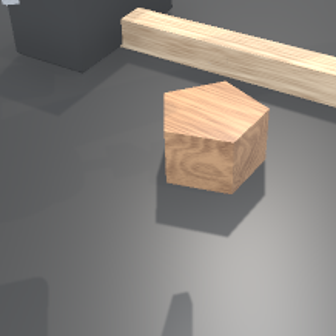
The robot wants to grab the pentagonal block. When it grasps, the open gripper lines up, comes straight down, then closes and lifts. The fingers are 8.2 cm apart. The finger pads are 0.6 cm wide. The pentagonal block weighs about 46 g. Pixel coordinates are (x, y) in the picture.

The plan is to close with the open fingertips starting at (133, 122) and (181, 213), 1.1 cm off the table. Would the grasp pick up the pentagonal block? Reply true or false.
false
